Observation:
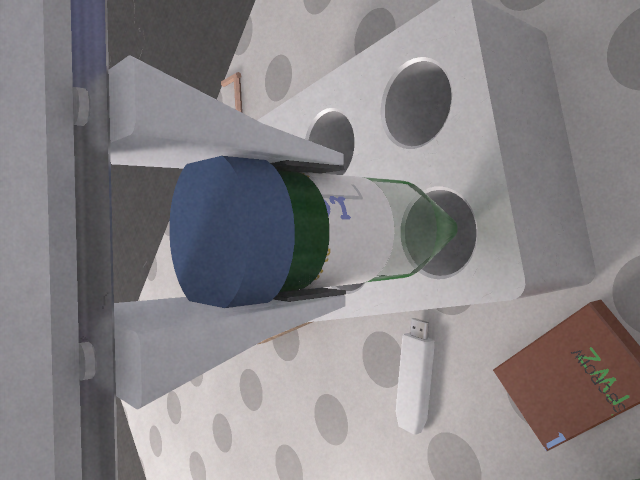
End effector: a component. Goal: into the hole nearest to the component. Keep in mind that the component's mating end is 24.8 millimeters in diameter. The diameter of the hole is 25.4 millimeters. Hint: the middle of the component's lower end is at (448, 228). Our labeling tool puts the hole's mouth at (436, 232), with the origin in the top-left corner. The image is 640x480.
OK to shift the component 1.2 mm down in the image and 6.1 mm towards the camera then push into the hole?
No. That move goes the wrong way. Move the component 1.2 mm down in the image and 6.1 mm away from the camera. Then slide it straight in.
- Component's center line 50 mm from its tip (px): (312, 230)
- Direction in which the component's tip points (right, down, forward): [0.75, -0.02, 0.66]
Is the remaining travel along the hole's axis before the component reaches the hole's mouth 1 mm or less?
No
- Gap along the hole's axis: 2.9 mm
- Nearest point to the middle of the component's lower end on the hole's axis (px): (430, 233)
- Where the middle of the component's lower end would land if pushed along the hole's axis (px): (454, 228)
